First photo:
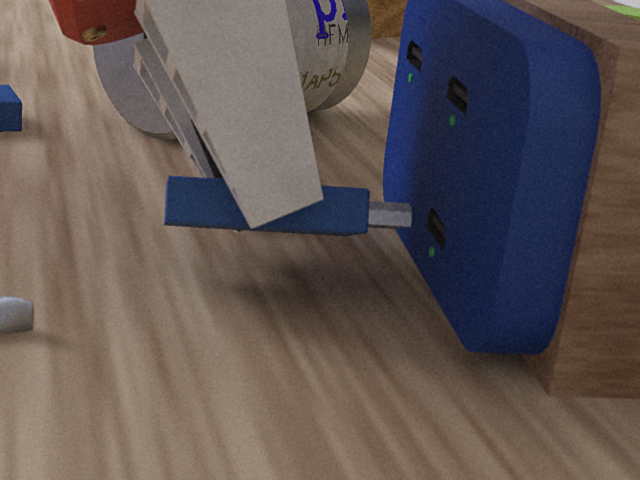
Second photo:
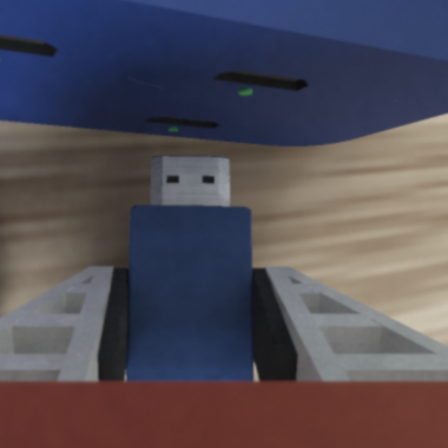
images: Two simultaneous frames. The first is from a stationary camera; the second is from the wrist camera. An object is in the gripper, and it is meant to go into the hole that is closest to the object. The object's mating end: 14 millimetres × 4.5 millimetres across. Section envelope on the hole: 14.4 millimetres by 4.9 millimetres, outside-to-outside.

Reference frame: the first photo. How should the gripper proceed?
Roll the object 22.5° clockwise, as seen from its rear end. Shift the object 1.8 mm toward the bottom of the picture and 0.8 mm further from the camera. Then push it straight in.
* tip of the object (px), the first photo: [404, 216]
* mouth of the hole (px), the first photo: [436, 227]
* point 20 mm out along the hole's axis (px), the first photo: [336, 221]
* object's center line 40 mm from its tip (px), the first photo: [198, 203]
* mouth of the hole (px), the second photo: [184, 122]
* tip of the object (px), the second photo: [190, 157]
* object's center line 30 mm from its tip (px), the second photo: [189, 332]
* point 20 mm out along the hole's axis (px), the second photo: [185, 231]
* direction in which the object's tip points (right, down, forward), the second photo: [0.01, -0.98, 0.19]
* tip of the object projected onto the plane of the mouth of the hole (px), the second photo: [190, 120]
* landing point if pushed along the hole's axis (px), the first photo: [438, 218]
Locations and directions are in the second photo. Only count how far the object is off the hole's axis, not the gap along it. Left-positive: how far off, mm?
-0.9 mm
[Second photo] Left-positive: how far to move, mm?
0.9 mm
